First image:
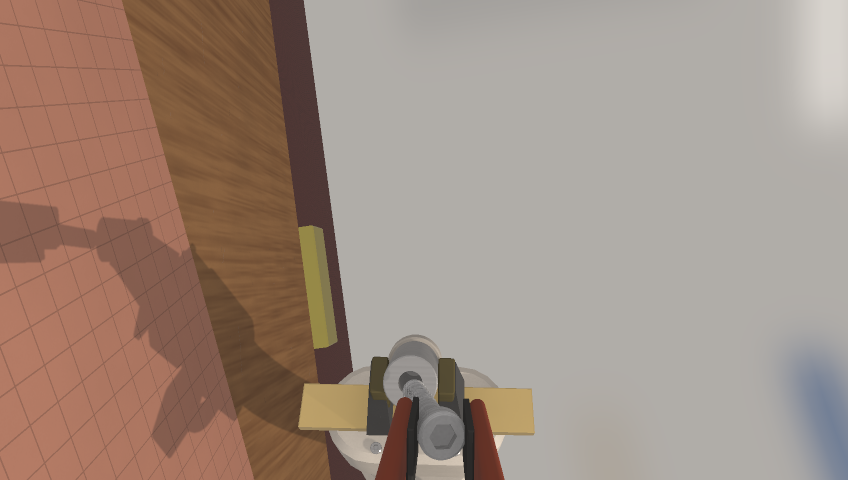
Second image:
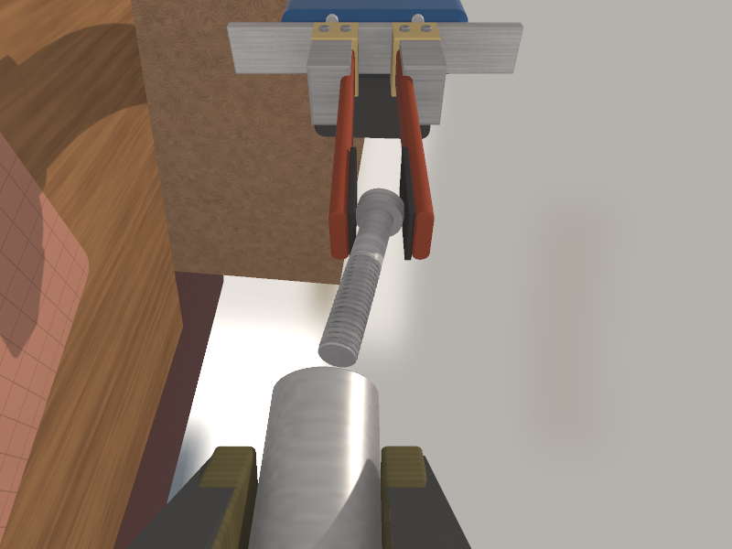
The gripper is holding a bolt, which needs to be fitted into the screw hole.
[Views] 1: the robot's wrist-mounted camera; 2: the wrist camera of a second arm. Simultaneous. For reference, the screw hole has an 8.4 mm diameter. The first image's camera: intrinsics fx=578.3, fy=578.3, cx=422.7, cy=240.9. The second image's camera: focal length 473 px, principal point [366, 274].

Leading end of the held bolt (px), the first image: [413, 390]
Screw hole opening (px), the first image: [410, 383]
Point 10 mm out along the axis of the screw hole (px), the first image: [408, 390]
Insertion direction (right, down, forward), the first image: [0.03, 0.01, 1.00]
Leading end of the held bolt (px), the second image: [336, 356]
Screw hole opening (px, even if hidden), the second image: [326, 394]
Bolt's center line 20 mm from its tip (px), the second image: [359, 281]
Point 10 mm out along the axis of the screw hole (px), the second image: [329, 348]
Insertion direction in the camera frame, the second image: [0.00, 0.72, -0.70]
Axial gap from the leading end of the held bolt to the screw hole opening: 8 mm
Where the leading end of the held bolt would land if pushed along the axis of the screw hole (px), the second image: [335, 392]
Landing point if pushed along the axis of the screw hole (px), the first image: [415, 385]
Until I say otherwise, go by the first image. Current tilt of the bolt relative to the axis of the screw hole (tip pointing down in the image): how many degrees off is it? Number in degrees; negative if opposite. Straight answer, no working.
0
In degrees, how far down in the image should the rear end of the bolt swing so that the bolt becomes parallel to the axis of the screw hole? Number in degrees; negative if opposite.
0
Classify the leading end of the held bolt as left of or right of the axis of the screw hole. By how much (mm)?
2 mm right
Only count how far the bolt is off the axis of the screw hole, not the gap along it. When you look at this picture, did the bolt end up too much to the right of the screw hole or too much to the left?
right
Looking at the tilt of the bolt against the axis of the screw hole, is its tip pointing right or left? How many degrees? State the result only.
12° left
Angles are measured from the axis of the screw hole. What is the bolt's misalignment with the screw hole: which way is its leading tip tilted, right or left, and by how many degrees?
Left, 12 degrees
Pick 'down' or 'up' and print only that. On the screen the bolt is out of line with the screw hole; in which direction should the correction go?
up
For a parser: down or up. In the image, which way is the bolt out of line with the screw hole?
down
